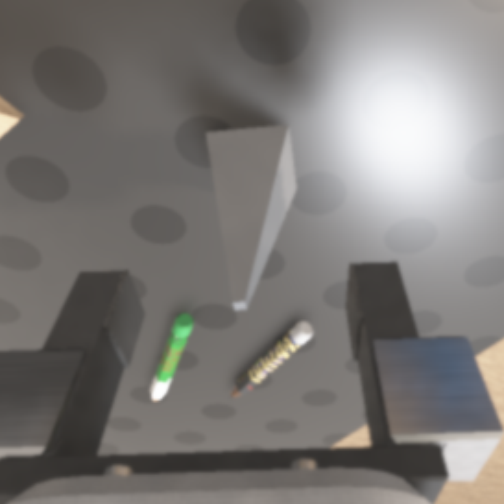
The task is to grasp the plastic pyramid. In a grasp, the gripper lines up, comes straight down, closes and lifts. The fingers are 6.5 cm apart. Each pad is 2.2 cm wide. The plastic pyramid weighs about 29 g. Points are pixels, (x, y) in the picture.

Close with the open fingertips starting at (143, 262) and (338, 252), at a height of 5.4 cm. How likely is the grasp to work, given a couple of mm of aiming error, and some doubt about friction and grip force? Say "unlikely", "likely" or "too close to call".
likely
